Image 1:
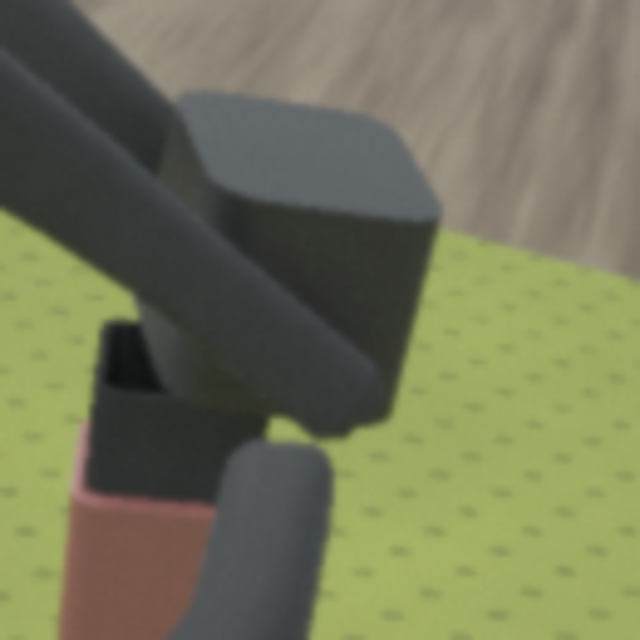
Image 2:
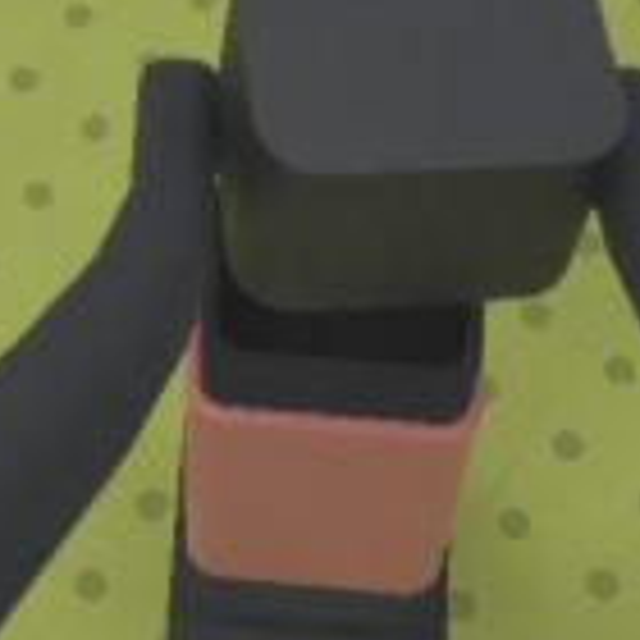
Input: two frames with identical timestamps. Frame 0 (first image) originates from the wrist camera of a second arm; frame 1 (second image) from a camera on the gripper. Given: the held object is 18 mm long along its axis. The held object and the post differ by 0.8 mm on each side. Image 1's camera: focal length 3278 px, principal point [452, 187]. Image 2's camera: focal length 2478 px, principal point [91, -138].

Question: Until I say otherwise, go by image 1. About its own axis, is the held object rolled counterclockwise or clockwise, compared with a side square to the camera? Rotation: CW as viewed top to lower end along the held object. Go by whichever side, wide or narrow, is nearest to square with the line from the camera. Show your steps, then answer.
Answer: Across its lower end, its midline runs from [145, 342] to [371, 370]
Square to the camera, that would run from [145, 330] to [373, 383]
So it's rolled about 15° counterclockwise
Answer: Counterclockwise
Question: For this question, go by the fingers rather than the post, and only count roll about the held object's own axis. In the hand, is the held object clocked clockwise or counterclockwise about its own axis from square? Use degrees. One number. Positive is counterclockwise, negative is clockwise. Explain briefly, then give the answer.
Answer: Across its lower end, its midline runs from [145, 342] to [371, 370]
Square in the fingers, that would run from [144, 336] to [373, 376]
So it's rolled about 7° counterclockwise
Answer: 7
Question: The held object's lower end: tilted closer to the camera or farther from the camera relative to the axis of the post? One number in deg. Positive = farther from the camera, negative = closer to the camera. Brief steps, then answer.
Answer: Lower end at [259, 356]
10 mm back along its center line: [286, 243]
If it were straight, that would be at [272, 238]
The difference has a component of 2.5 px closer to the camera
At about 3.57 px/mm, that's 2.5 / 3.57 = 0.7 mm
Its top leans asin(0.7 / 10) = 4° that way, so its lower end points farther from the camera
Answer: 4
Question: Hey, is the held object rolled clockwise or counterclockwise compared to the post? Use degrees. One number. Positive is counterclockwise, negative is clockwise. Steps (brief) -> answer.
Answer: Across its lower end, its midline runs from [145, 342] to [371, 370]
Matched to the post, that would run from [144, 333] to [373, 379]
So it's rolled about 11° counterclockwise
Answer: 11
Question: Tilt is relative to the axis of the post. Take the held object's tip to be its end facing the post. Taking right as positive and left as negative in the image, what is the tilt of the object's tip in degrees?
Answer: -6°
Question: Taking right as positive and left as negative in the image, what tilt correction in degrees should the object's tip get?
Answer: 6°
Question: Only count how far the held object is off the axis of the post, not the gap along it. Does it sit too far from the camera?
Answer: No.
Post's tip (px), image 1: [184, 361]
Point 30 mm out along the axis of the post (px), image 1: [220, 2]
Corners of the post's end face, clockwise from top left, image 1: [101, 316], [271, 331], [272, 409], [90, 392]
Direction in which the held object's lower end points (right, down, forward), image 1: [-0.23, 0.92, 0.32]
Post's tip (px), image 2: [343, 273]
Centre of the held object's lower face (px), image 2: [387, 187]
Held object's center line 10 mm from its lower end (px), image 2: [408, 109]
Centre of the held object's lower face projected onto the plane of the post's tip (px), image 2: [385, 198]
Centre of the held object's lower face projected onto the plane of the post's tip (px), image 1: [257, 378]
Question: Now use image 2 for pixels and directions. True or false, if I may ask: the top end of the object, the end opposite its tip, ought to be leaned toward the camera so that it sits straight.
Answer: True
